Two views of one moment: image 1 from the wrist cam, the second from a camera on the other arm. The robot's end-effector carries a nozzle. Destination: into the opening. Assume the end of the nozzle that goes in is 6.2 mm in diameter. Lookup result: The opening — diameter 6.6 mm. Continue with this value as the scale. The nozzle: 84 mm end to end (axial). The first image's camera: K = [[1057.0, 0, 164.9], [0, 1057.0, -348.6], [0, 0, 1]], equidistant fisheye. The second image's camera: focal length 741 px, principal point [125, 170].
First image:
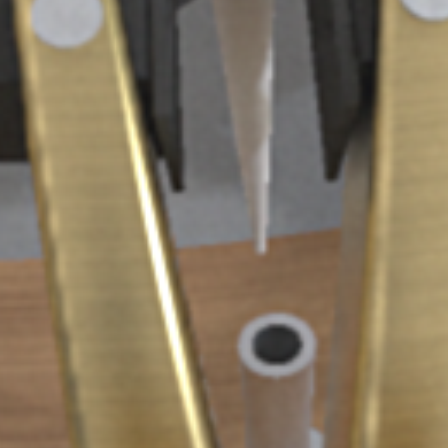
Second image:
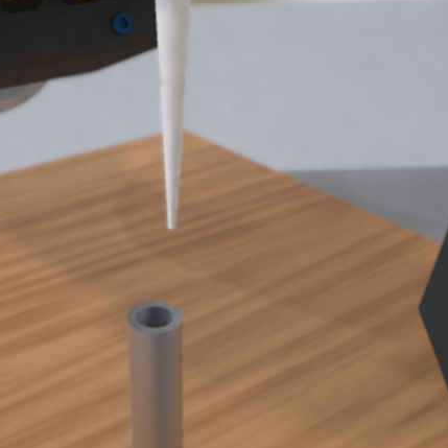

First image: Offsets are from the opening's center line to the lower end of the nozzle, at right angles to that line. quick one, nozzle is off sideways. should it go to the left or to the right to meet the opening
to the right
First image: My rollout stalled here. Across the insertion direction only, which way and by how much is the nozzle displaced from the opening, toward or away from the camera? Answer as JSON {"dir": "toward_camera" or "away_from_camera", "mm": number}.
{"dir": "away_from_camera", "mm": 3.3}
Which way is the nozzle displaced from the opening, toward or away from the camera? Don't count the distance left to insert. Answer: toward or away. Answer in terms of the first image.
away
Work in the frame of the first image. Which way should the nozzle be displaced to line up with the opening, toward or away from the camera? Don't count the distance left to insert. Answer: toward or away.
toward
